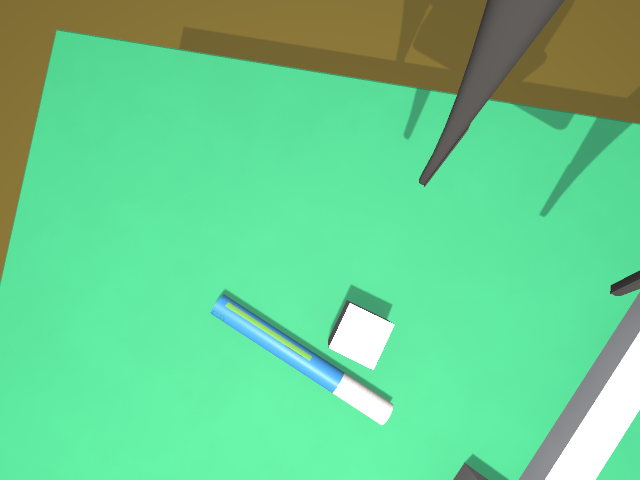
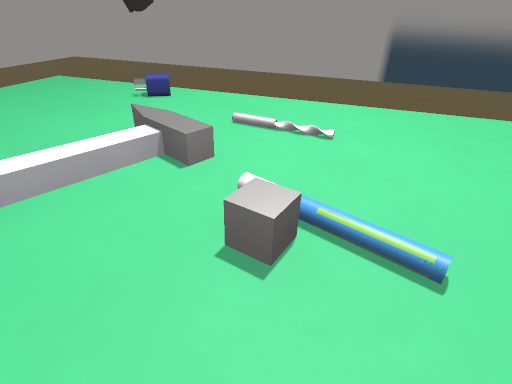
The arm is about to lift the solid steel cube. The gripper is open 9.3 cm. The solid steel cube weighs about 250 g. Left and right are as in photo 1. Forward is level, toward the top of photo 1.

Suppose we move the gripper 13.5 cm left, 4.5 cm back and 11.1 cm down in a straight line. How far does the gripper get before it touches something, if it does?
About 14.6 cm
